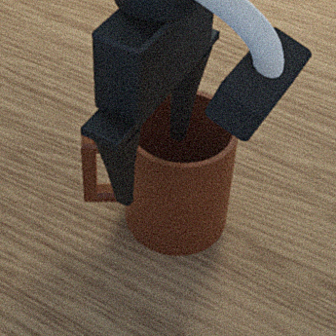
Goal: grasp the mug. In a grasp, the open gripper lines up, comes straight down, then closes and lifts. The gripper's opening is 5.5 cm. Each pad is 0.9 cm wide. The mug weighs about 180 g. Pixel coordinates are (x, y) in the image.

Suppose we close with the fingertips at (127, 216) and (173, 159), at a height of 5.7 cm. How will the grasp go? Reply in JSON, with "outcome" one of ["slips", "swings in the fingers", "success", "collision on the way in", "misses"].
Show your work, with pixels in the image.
Way in: clear.
The fingers overlap it by 2.9 cm from their tips.
Width at the pads: 0.3 cm
Once gripped, the pads press on it head-on.
Weight: about 180 g
Center of mass: (168, 178), 3.0 cm horizontally from the middle of where it's gripped
The pads can hold that.
Answer: {"outcome": "success"}
